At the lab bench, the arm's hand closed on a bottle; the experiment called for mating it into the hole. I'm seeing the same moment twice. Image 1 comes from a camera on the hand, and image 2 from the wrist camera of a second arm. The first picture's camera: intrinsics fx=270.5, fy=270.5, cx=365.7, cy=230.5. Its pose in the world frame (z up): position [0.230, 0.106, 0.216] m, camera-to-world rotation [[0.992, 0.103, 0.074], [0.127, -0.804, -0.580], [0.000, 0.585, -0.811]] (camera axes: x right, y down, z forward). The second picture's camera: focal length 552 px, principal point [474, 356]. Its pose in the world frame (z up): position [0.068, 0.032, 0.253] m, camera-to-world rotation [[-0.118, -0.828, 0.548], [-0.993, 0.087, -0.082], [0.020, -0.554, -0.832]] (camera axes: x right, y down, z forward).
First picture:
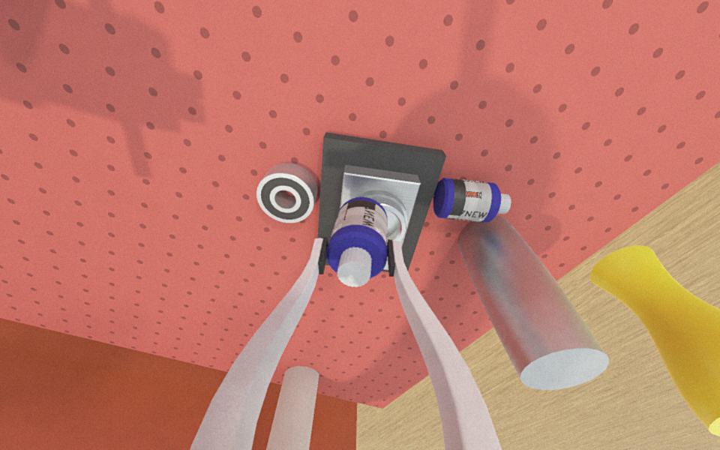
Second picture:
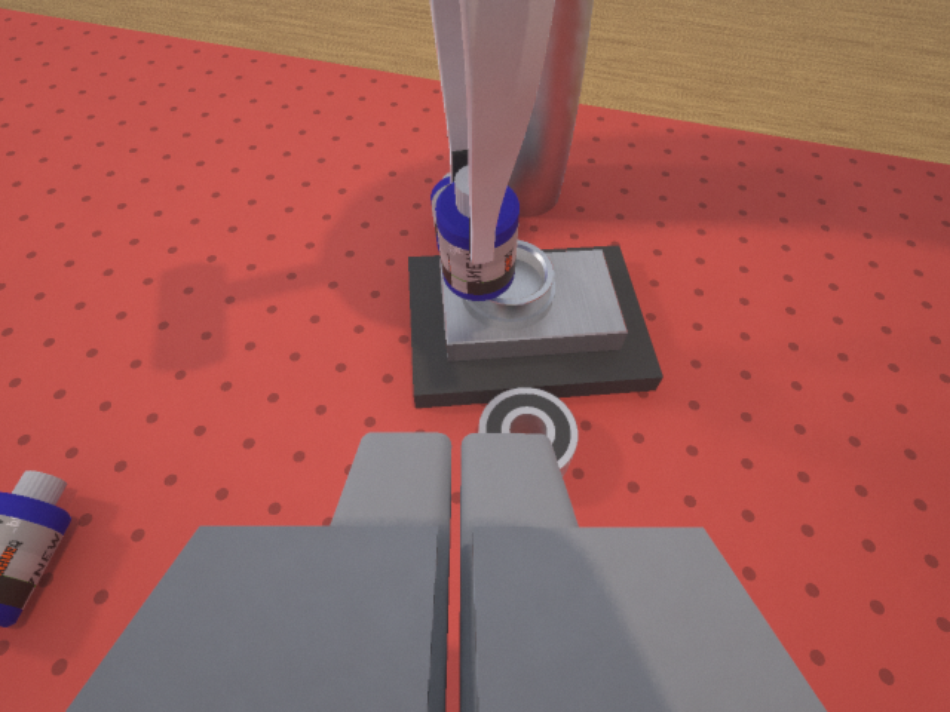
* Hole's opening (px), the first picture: [377, 229]
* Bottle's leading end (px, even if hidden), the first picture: [362, 217]
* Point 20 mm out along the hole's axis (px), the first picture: [378, 246]
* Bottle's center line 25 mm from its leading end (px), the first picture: [359, 238]
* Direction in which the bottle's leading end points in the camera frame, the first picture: [0.07, -0.54, 0.84]
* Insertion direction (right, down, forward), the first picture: [0.00, -0.59, 0.81]
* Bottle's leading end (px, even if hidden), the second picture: [478, 274]
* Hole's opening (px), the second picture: [509, 270]
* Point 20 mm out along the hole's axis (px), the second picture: [512, 241]
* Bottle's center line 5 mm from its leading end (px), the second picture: [478, 267]
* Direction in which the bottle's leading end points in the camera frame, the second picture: [0.02, 0.48, 0.87]
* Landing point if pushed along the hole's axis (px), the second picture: [478, 292]
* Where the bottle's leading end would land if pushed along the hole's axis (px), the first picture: [363, 207]

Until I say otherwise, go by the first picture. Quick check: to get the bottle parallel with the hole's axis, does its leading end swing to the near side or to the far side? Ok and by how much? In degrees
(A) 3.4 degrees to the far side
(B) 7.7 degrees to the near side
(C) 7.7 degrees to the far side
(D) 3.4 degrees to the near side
D

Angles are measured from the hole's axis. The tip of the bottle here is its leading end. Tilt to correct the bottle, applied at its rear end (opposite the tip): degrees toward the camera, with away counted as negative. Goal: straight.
-3.4°

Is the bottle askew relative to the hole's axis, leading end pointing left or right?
Right

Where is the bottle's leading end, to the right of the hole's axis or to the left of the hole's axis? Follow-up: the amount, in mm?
Left, 10 mm

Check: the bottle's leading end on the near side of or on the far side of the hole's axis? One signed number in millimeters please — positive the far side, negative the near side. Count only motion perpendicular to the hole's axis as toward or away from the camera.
-19

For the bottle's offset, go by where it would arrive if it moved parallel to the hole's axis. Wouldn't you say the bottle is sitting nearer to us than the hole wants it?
Yes

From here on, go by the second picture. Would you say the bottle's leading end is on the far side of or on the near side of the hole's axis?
Near side
